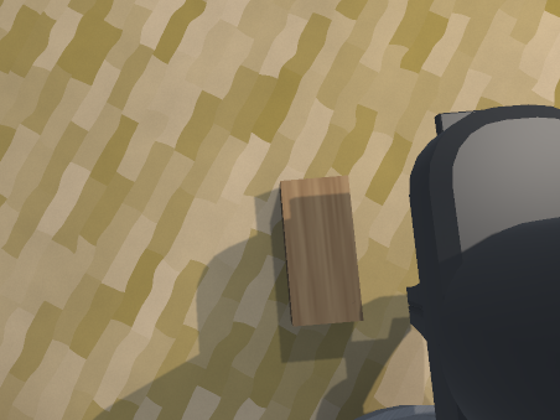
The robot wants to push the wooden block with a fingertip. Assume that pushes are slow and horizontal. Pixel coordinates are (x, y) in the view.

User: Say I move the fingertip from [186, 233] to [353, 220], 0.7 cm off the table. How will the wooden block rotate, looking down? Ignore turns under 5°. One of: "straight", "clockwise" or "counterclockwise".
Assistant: clockwise
